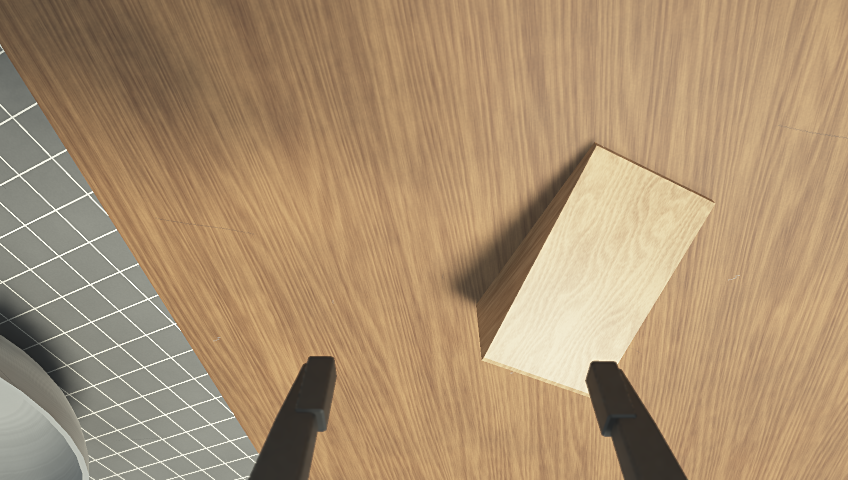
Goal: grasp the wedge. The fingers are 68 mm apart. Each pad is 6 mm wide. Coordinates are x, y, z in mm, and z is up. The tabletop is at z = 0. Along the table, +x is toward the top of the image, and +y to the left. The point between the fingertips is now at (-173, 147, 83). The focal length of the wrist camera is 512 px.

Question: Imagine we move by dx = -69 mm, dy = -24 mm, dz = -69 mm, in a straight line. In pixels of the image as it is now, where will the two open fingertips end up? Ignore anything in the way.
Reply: (425, 350) and (573, 353)

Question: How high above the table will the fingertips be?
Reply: 15 mm

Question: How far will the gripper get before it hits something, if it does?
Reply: About 79 mm
